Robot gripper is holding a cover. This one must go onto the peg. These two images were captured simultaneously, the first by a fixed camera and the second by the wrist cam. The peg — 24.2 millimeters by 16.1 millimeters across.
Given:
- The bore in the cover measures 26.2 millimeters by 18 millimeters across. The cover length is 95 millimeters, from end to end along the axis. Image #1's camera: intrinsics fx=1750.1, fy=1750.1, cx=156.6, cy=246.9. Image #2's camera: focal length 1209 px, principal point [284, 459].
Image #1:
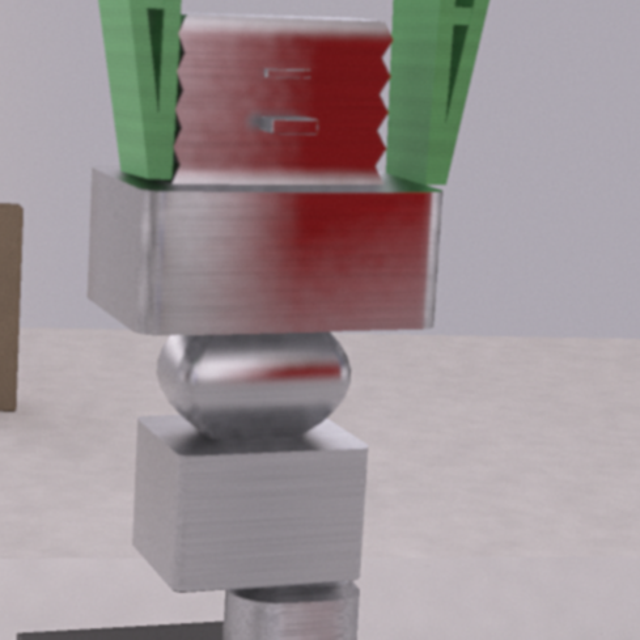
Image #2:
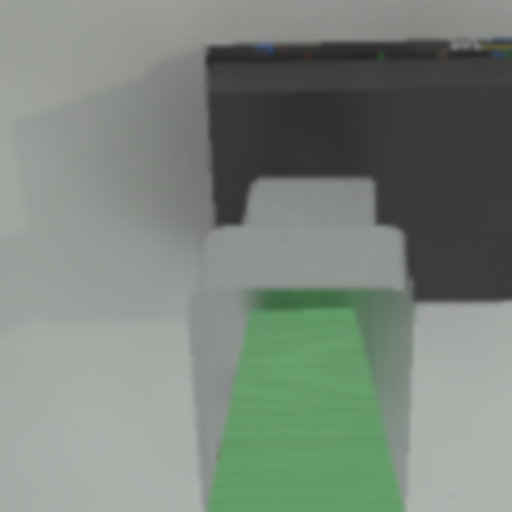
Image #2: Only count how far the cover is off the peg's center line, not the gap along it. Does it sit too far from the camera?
No.
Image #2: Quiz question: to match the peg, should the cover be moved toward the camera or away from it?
Away from it
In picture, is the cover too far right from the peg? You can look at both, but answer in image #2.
Yes
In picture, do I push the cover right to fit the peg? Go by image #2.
No
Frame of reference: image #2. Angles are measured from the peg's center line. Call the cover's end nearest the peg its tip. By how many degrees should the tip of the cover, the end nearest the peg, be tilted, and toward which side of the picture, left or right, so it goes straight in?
2.7° to the left
